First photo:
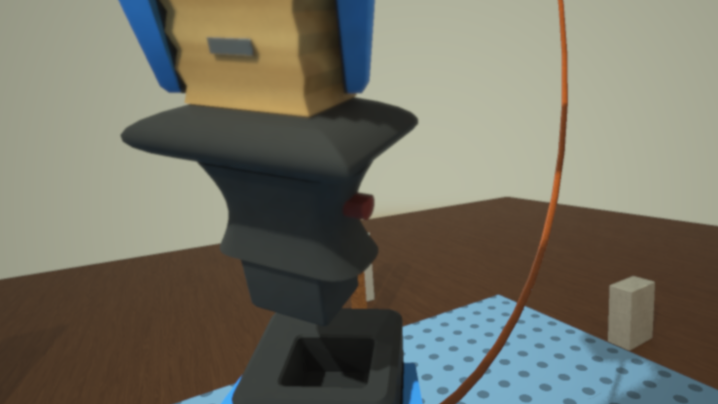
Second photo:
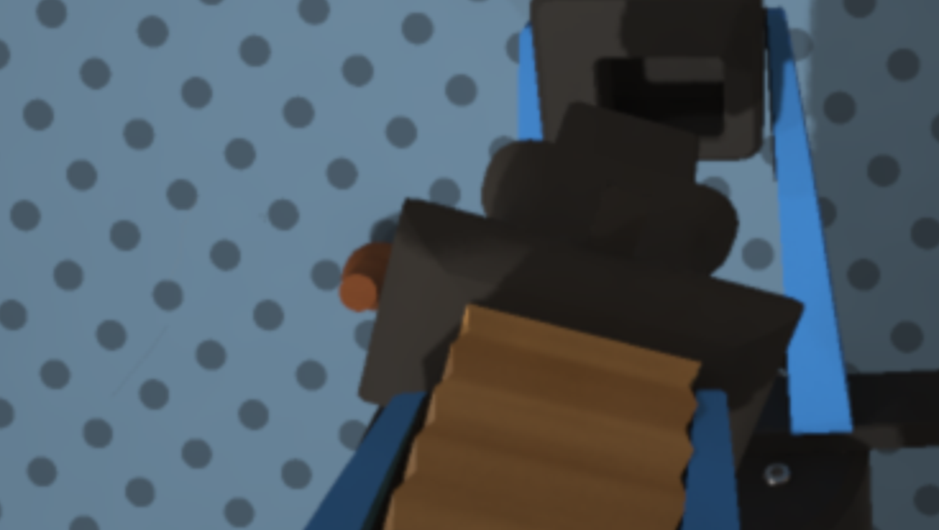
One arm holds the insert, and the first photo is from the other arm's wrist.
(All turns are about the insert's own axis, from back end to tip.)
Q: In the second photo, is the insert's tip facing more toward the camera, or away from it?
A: away

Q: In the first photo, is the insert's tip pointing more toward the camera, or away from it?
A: away

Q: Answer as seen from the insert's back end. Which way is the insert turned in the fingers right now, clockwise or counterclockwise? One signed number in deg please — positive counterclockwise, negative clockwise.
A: -19
